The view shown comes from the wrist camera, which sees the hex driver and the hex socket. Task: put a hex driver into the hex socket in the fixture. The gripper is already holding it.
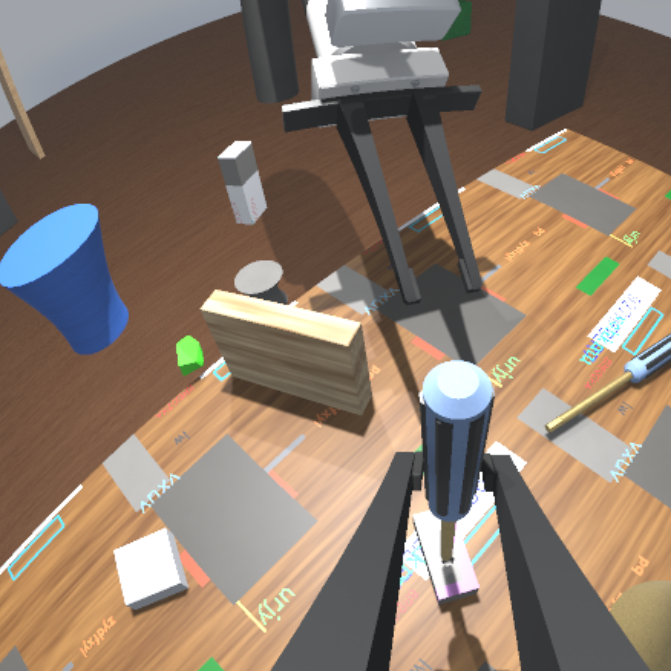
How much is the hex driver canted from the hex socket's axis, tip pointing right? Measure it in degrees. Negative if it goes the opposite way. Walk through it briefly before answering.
Tip at (446, 555)
50 mm back along its center line: (448, 524)
If it were straight, that would be at (450, 518)
The difference has a component of 1.4 px left
At about 2.66 px/mm, that's 1.4 / 2.66 = 0.5 mm
Its upper end leans asin(0.5 / 50) = 1° that way, so its tip points right
=> 1
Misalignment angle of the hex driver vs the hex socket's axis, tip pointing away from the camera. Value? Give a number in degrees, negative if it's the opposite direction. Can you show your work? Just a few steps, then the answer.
Tip at (446, 555)
50 mm back along its center line: (448, 524)
If it were straight, that would be at (450, 518)
The difference has a component of 6.2 px towards the camera
At about 2.48 px/mm, that's 6.2 / 2.48 = 2.5 mm
Its upper end leans asin(2.5 / 50) = 3° that way, so its tip points away from the camera
=> 3
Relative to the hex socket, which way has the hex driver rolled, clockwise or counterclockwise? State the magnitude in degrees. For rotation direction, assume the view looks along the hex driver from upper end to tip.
Unclear from this view: somewhere between 29 deg clockwise and 4 deg counterclockwise. A closer look or another angle would help.
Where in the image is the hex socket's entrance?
(447, 560)
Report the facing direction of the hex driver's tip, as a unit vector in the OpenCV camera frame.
[0.01, 0.48, 0.88]
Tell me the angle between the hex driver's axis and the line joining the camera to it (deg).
14
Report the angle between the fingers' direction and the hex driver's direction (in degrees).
45
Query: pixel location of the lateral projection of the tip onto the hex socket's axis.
(448, 554)
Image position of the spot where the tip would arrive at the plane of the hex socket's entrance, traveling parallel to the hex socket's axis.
(445, 561)
